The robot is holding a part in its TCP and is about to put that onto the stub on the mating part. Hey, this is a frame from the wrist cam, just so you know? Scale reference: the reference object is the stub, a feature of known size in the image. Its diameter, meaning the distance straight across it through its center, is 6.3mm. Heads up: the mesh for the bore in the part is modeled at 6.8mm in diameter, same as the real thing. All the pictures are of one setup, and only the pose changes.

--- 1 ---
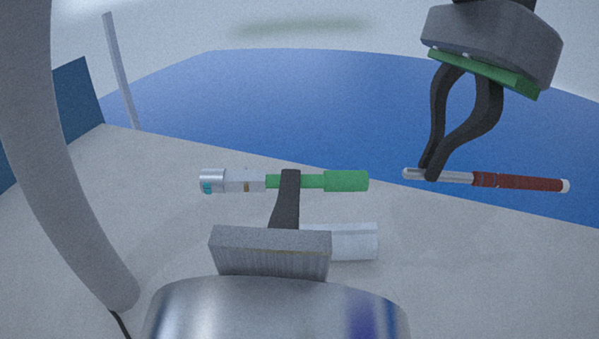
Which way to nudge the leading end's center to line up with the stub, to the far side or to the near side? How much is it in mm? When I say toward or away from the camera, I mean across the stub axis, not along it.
Far side, 7.1 mm
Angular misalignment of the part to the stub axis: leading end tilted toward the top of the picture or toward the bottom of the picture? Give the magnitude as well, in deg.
Up, 4°
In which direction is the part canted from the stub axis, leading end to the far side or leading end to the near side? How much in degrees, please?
Far side, 6°
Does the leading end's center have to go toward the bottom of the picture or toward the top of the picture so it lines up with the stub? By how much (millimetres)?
Up, 5.7 mm
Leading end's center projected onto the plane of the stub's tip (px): (406, 183)

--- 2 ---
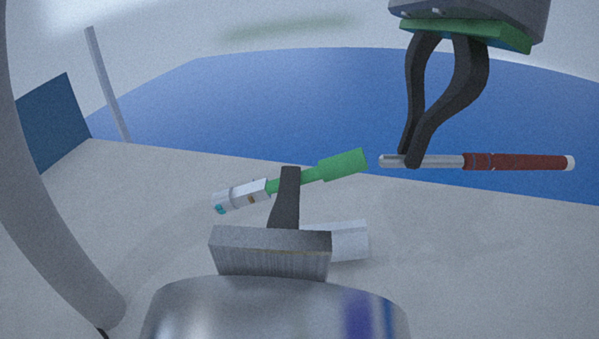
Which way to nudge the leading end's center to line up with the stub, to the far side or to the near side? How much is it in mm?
Near side, 0.5 mm
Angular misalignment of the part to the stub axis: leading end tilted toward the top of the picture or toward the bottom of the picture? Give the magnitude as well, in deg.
Up, 17°
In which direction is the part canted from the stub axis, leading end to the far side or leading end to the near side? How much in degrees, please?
Near side, 13°
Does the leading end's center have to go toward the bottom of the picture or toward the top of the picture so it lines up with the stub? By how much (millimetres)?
Down, 1.4 mm
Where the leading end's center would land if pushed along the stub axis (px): (378, 158)

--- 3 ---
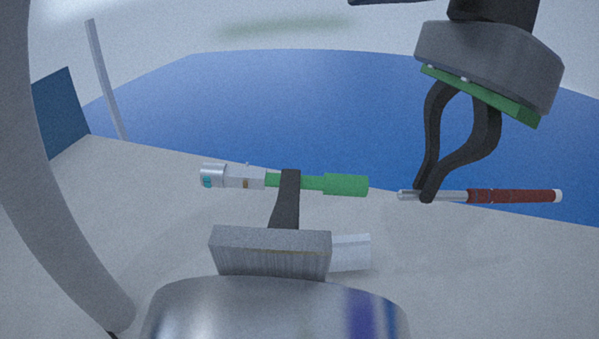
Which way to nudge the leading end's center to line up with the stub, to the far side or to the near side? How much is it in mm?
Far side, 7.1 mm
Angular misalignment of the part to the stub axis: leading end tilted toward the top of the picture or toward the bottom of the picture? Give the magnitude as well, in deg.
Down, 2°
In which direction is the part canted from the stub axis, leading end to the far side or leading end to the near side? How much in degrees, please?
Far side, 1°
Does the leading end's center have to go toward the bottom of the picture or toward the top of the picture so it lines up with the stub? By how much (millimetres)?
Down, 3.9 mm
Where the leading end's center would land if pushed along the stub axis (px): (402, 187)

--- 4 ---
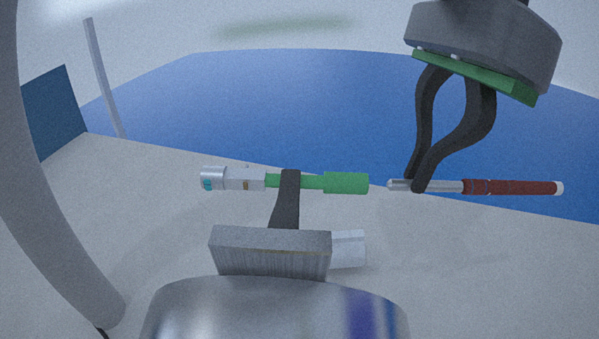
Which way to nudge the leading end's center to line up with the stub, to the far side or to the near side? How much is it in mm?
0.0 mm
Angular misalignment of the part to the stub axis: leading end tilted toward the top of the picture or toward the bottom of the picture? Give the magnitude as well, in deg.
0°
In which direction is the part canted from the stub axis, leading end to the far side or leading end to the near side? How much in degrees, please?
0°
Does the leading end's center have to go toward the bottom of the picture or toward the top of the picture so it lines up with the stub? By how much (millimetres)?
0.0 mm
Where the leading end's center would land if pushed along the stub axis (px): (387, 184)
